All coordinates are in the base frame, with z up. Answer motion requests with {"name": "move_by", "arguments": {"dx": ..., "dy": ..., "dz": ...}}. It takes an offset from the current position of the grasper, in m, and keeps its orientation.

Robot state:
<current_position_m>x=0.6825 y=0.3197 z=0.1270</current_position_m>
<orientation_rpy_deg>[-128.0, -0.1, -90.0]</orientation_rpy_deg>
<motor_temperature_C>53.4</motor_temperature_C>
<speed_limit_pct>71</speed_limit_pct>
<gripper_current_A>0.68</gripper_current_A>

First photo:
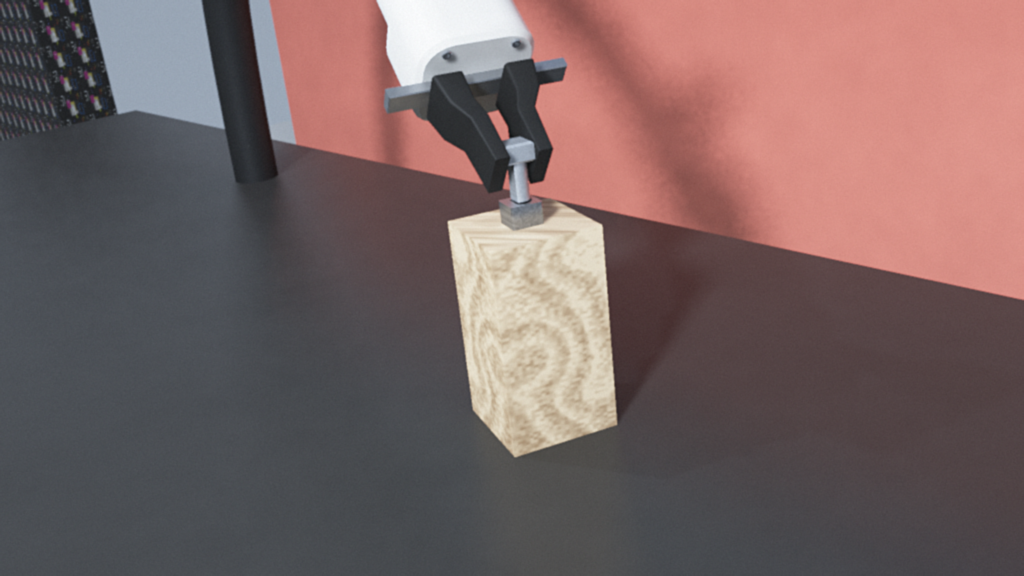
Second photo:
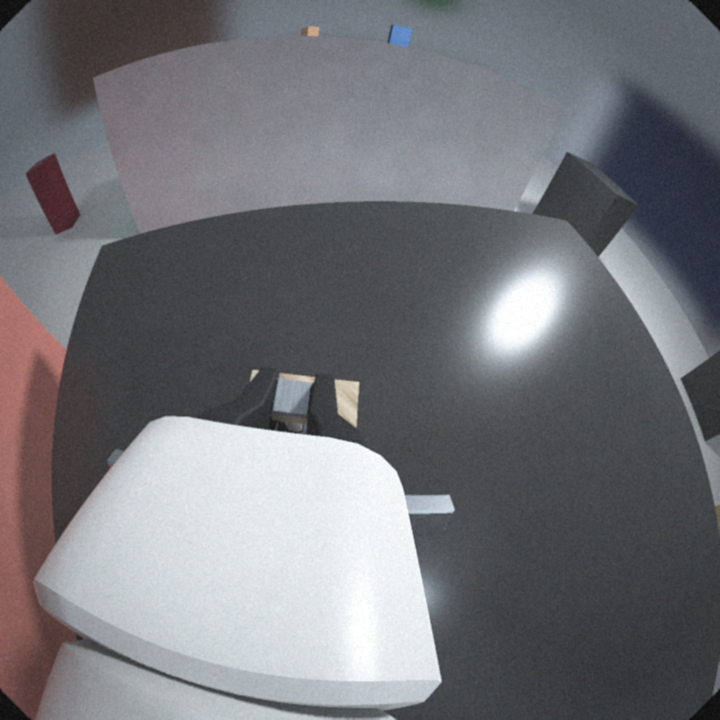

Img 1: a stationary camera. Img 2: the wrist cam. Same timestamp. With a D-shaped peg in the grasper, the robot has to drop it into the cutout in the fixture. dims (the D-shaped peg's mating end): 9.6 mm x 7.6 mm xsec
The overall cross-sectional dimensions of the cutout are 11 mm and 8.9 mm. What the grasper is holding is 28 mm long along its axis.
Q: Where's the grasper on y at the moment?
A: 0.3197
